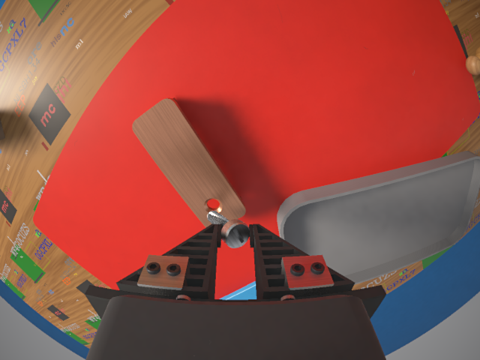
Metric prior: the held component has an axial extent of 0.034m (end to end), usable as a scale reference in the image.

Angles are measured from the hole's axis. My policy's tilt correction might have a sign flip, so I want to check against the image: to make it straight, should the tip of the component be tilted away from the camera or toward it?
The tip should be tilted toward the camera.
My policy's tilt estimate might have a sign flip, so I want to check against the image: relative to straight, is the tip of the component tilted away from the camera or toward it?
The tip is tilted away from the camera.
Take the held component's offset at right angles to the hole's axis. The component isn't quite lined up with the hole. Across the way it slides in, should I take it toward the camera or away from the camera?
toward
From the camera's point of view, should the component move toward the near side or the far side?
Toward the near side.
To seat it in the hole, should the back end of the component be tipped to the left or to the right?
left
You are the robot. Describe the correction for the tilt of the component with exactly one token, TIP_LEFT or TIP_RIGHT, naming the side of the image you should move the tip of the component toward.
TIP_RIGHT
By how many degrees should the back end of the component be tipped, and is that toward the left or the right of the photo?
27°, toward the left.
